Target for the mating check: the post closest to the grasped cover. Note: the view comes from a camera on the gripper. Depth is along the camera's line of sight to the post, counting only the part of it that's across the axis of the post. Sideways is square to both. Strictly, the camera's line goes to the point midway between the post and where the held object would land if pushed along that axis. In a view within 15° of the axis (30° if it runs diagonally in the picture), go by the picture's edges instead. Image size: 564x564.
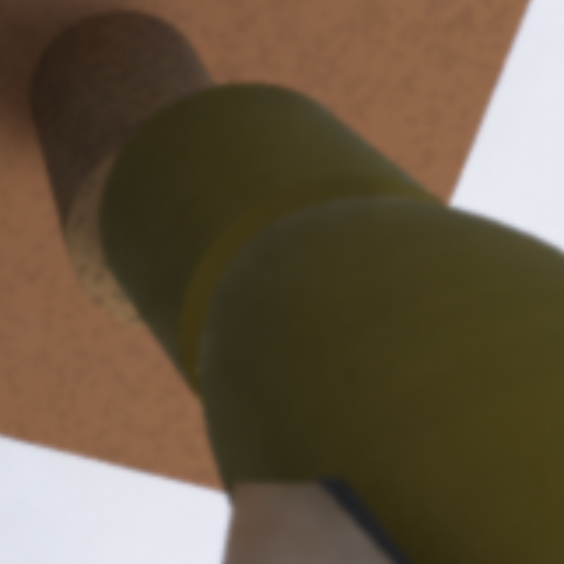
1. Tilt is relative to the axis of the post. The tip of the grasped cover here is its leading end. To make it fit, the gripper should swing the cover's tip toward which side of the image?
Right
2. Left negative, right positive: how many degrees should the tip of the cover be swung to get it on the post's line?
7°
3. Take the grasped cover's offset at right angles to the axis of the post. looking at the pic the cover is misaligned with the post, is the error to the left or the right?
to the right
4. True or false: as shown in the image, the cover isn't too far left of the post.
True
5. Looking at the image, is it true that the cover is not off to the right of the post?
No
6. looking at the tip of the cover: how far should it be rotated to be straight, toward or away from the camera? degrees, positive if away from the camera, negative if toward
+4°
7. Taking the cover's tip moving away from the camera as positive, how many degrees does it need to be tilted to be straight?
4°
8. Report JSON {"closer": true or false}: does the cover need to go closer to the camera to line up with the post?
{"closer": false}
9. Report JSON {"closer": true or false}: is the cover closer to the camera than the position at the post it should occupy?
{"closer": true}
